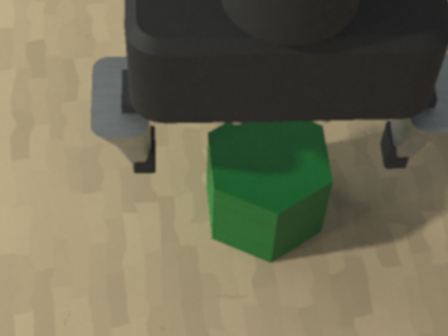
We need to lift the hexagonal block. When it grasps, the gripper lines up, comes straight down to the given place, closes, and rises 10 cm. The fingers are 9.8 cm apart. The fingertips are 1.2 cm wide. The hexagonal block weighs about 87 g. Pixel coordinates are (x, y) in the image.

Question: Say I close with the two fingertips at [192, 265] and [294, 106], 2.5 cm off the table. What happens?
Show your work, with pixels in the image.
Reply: Way in: clear.
The fingers overlap it by 1.8 cm from their tips.
Width at the pads: 5.2 cm
Once gripped, the pads press on it head-on.
Weight: about 87 g
Center of mass: [266, 183], 0.8 cm horizontally from the middle of where it's gripped
The pads can hold that.
Answer: It's held firmly, and lifts cleanly.
